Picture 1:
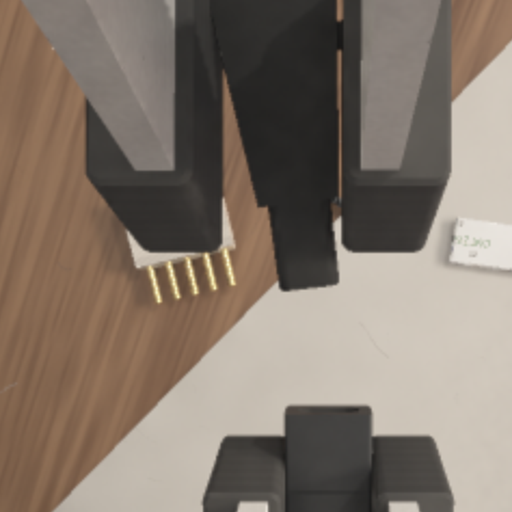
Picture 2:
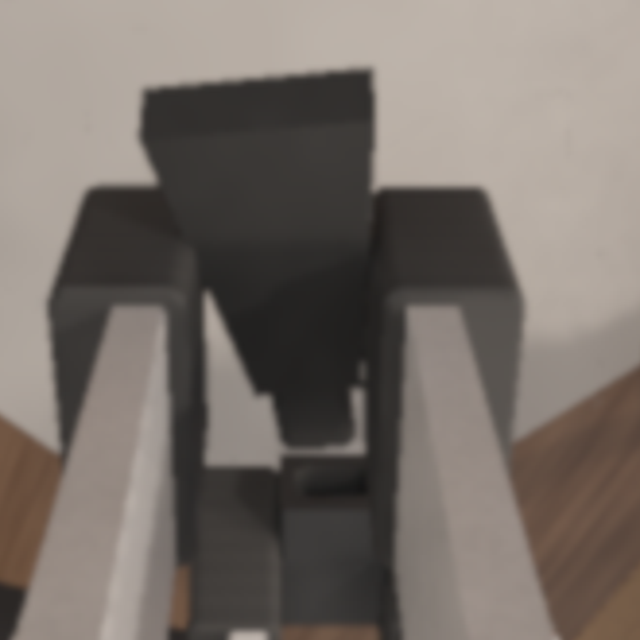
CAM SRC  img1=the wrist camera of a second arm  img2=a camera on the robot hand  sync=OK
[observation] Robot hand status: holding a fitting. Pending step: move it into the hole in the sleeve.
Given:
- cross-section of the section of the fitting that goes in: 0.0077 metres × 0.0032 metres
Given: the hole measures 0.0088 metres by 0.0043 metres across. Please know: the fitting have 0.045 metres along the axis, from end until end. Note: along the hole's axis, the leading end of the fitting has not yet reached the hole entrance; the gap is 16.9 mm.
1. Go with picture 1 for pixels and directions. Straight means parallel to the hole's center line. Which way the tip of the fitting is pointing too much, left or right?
It points too much to the right.
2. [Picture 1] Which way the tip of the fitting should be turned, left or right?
It should be turned to the left.
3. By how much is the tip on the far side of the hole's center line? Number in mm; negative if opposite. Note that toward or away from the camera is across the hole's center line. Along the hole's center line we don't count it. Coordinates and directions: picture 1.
-8
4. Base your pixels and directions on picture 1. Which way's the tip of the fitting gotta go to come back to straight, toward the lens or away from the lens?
Toward
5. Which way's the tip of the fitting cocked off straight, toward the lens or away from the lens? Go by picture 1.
Away
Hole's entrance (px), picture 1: (328, 409)
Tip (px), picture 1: (309, 286)
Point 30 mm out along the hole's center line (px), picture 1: (328, 184)
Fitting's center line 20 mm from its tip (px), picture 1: (287, 110)
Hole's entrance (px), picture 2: (335, 480)
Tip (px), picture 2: (318, 435)
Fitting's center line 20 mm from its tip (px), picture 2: (295, 314)
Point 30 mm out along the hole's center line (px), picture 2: (343, 286)
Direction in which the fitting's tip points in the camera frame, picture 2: [0.12, 0.61, 0.79]
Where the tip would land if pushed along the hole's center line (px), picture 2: (315, 537)
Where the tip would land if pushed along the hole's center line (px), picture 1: (310, 419)
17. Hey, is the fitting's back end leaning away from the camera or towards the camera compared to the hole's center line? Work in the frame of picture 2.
Towards
